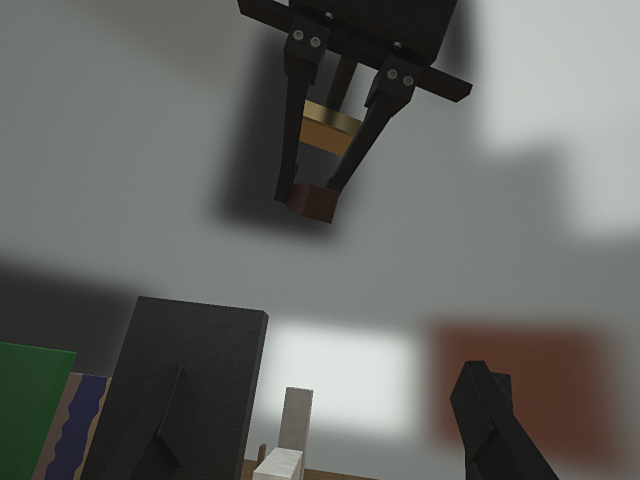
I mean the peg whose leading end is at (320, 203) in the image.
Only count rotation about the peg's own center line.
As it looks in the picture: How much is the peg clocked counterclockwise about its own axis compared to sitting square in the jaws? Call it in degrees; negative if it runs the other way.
5
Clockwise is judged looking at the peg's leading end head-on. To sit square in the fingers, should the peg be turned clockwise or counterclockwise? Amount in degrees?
5 deg clockwise
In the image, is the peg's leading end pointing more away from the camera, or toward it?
Toward
